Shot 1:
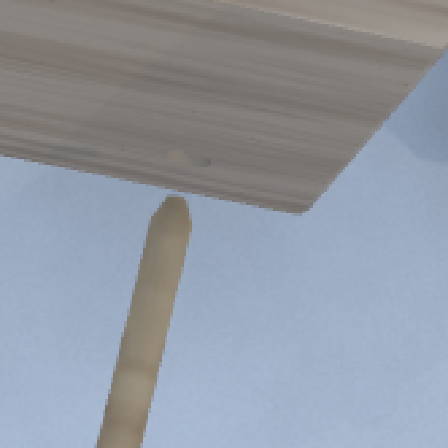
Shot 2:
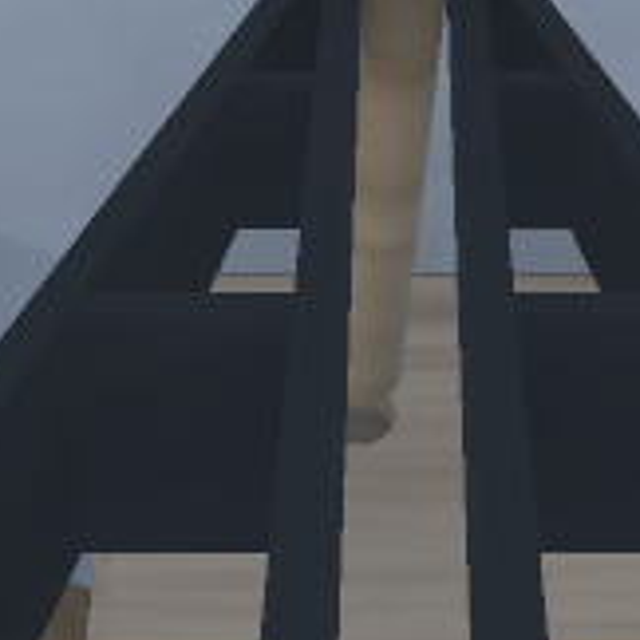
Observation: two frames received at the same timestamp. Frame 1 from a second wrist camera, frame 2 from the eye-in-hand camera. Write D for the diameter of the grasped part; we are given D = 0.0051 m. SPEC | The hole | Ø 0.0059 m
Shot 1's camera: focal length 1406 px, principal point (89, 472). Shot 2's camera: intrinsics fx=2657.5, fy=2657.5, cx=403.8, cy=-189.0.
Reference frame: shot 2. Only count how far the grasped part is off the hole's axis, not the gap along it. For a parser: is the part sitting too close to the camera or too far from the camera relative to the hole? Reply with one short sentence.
It is too close to the camera.
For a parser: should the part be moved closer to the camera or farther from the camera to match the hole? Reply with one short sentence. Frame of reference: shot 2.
It should be moved farther from the camera.
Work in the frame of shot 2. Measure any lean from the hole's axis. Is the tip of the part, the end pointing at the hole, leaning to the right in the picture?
No
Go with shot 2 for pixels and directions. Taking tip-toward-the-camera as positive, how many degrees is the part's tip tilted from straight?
-9 degrees
